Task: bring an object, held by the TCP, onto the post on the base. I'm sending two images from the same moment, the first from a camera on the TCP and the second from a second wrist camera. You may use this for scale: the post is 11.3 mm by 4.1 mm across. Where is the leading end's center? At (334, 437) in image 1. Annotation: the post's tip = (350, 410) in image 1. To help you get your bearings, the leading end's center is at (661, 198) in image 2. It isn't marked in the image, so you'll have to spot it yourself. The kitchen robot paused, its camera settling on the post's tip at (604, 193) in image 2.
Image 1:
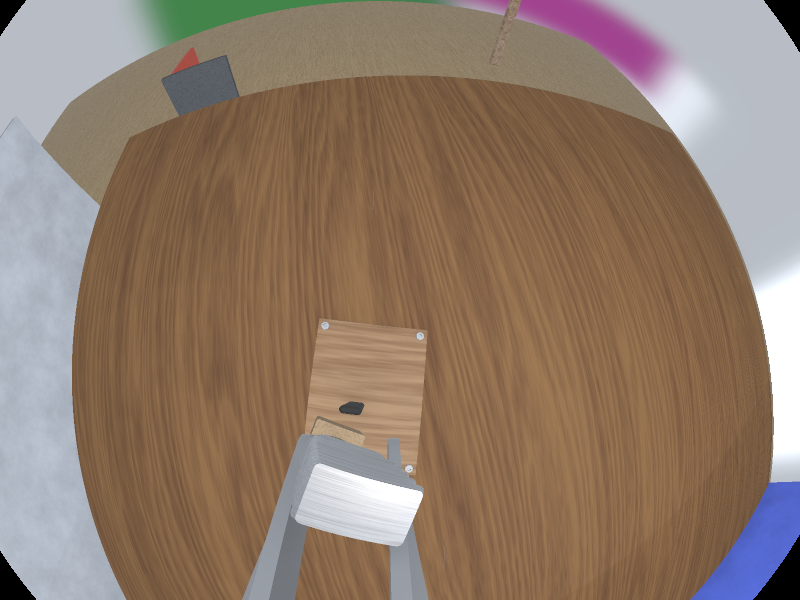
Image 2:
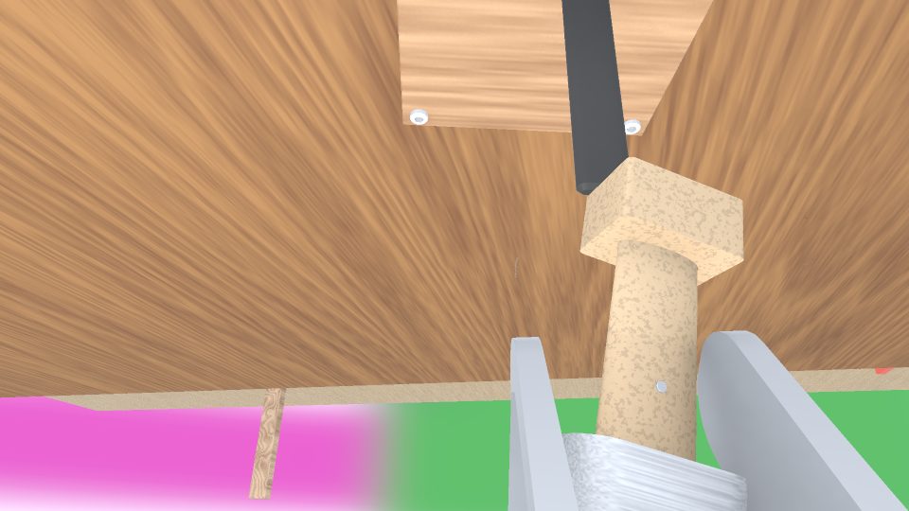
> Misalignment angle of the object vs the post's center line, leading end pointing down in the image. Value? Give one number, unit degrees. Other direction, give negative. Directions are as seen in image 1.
-3
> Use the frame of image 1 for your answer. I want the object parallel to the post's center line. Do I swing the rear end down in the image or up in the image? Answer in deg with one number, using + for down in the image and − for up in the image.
-3
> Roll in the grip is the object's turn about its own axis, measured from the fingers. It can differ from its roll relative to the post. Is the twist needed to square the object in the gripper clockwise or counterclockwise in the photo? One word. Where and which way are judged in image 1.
counterclockwise
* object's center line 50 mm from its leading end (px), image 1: (345, 470)
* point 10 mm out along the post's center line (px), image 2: (609, 237)
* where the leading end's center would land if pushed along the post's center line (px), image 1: (336, 434)
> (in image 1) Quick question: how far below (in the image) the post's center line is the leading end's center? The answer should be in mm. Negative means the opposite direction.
12.8
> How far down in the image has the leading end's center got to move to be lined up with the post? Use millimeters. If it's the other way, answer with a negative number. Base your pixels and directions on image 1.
-12.8
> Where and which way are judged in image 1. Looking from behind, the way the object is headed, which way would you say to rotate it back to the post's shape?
Counterclockwise.
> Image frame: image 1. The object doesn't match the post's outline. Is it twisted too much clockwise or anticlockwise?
clockwise
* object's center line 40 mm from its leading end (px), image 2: (647, 426)
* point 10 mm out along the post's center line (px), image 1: (348, 411)
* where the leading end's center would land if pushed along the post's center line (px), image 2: (655, 155)
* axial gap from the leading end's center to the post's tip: 9.2 mm
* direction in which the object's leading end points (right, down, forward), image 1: [-0.26, 0.27, 0.92]
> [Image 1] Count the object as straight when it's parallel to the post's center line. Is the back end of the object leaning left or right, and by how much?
Right, 11°
